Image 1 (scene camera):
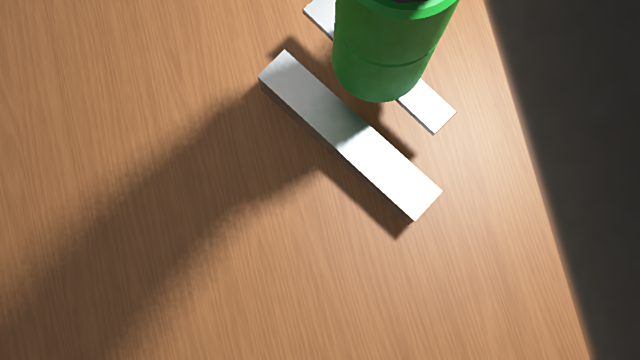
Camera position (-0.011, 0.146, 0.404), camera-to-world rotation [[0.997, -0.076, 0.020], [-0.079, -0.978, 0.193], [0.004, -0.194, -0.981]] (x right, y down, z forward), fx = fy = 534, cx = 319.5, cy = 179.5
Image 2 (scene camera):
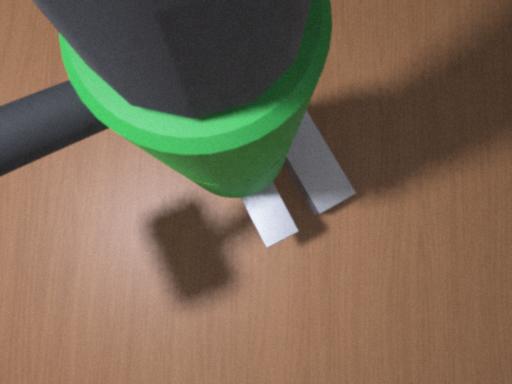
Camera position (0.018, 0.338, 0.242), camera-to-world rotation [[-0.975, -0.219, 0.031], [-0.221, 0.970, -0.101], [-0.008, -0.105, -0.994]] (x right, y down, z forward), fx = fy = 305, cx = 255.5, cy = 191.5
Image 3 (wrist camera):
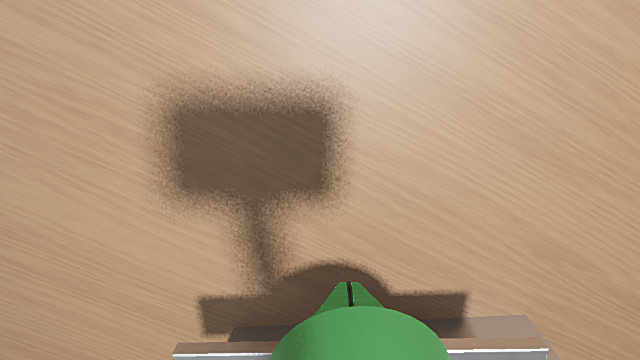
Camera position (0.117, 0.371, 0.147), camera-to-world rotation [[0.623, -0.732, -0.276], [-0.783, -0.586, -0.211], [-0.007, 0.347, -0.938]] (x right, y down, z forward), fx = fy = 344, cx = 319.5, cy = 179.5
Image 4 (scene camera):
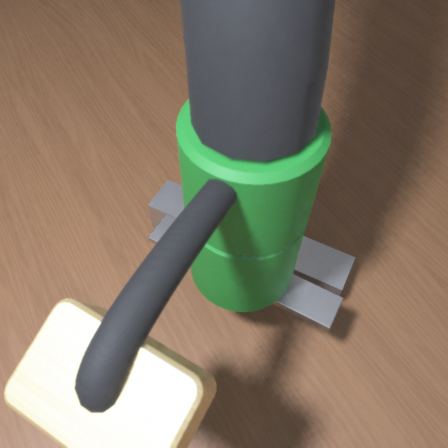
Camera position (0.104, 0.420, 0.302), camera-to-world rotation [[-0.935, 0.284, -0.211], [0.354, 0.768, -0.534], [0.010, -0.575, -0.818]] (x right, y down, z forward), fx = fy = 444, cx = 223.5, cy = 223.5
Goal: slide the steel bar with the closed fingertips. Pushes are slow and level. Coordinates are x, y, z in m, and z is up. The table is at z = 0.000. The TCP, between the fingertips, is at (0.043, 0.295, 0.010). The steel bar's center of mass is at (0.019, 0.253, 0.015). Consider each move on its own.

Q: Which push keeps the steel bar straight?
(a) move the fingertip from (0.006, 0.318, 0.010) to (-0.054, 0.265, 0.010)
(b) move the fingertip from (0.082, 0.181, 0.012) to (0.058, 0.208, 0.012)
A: (b)

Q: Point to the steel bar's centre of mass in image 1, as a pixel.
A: (346, 137)

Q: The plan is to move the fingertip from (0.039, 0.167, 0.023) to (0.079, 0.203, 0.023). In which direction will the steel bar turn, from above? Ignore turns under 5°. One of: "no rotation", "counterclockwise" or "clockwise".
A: counterclockwise

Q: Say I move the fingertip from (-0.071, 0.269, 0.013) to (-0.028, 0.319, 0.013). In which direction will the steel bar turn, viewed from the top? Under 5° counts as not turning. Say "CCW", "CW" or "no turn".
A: CW

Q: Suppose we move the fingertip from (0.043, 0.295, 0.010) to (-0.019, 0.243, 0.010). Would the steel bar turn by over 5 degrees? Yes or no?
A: Yes

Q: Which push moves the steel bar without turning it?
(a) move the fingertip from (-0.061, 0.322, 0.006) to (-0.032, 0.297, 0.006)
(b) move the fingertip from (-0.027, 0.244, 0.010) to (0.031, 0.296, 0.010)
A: (a)

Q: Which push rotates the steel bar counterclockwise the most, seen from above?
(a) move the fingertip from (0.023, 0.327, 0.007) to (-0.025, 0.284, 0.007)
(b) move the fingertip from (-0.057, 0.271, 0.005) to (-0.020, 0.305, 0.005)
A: (a)
